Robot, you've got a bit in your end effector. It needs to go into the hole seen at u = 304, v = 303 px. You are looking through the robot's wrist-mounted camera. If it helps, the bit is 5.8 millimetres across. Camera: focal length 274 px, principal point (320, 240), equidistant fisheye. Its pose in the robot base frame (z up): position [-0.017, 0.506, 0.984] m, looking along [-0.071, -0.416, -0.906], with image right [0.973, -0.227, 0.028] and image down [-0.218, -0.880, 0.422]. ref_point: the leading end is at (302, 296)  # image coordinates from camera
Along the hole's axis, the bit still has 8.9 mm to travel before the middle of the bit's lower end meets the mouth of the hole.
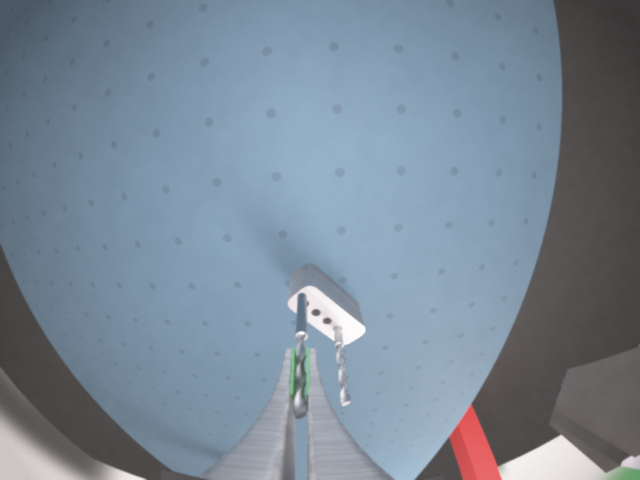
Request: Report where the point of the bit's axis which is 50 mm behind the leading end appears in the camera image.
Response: (301, 358)

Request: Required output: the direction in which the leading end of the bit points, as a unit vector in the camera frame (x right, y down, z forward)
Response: [-0.05, -0.37, 0.93]

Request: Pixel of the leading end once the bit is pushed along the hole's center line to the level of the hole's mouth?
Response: (302, 287)

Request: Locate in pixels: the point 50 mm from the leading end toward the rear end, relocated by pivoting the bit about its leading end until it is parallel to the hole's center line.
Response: (299, 362)

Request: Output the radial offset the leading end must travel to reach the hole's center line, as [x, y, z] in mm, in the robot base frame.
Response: [-2.2, -12.4, 0.0]

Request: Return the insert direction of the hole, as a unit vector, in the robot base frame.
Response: [0.00, 0.00, -1.00]

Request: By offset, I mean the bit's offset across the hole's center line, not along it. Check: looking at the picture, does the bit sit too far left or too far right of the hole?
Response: Too far left

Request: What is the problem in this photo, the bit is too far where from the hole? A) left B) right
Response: A

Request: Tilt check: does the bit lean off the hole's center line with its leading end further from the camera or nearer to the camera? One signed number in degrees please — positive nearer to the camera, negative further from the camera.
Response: -3

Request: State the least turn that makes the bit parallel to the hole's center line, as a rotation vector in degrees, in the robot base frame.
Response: [3, -2, 0]

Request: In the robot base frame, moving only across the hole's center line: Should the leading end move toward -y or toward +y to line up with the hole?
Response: -y

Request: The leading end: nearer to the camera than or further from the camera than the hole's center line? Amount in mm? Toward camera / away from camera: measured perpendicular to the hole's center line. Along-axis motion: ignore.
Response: nearer, 12.6 mm

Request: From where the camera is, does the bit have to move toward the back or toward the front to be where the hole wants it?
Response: back

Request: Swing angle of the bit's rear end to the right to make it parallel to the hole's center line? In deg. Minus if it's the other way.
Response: -1

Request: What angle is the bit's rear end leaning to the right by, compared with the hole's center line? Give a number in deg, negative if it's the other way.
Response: +1
